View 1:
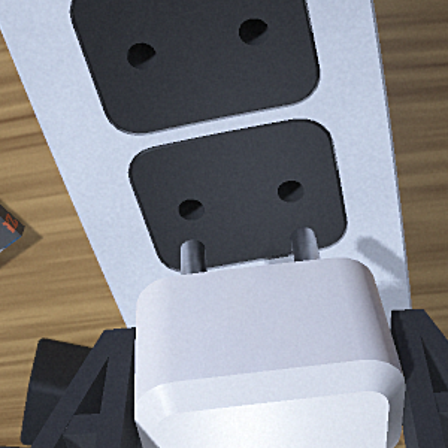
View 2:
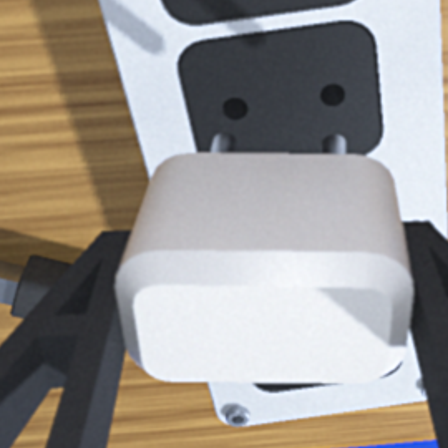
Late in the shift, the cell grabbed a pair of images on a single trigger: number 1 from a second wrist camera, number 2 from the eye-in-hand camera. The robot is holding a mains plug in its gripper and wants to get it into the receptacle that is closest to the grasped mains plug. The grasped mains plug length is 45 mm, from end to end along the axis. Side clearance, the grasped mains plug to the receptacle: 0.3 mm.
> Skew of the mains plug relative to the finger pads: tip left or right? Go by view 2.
Right

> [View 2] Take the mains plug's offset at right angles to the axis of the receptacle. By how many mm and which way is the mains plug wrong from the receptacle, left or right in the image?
1.2 mm left

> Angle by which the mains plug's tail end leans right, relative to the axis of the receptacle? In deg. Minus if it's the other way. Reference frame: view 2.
-4

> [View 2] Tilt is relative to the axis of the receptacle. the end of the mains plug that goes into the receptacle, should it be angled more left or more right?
left

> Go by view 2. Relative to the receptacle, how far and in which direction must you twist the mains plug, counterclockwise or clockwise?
Twist it 8° counterclockwise.

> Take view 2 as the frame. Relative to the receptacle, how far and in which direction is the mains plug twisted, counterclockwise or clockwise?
It's twisted 8° clockwise.
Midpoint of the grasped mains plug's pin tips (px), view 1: (247, 241)
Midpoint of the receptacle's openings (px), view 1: (240, 200)
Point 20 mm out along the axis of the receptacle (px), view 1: (241, 269)
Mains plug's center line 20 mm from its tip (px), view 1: (258, 319)
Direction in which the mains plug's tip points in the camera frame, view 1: [-0.08, -0.71, 0.69]
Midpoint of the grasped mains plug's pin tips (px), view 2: (279, 142)
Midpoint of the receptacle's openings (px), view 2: (283, 102)
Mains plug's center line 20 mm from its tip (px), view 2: (274, 212)
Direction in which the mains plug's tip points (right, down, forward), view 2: [0.00, -0.50, 0.87]
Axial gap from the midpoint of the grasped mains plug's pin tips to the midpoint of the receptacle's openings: 13.7 mm
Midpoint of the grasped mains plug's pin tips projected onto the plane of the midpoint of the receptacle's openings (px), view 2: (277, 105)
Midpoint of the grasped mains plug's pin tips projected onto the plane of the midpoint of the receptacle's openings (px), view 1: (246, 196)

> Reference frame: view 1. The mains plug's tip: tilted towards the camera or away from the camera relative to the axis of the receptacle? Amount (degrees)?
1 degree away

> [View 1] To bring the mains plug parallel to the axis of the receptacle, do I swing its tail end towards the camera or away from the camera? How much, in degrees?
1 degree away

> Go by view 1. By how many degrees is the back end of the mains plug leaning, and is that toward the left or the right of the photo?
4°, toward the right.
